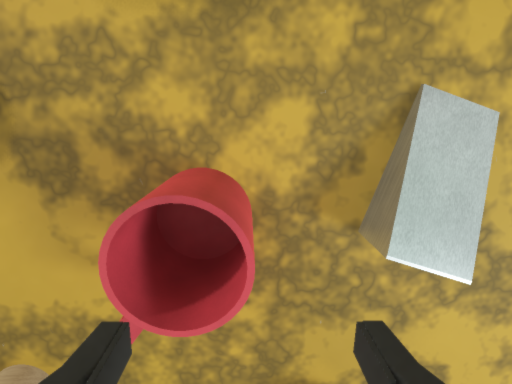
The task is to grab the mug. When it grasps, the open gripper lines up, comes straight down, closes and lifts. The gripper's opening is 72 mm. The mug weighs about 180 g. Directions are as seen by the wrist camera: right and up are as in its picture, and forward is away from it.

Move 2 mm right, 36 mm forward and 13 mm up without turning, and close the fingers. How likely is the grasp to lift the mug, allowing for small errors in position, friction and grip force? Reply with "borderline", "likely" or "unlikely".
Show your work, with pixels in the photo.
Open fingertips: (169, 267) and (331, 267)
Their height above the table: 83 mm
Way in: clear.
Between the pads: nothing. They close 3 mm short of it.
Answer: unlikely

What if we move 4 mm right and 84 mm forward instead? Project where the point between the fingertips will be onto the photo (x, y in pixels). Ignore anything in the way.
(255, 268)

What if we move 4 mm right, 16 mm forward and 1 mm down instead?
(255, 317)

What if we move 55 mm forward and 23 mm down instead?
(248, 328)

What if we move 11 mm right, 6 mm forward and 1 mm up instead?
(275, 326)

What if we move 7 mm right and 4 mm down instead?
(264, 350)

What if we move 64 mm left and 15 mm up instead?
(44, 290)

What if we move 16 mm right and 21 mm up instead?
(294, 271)
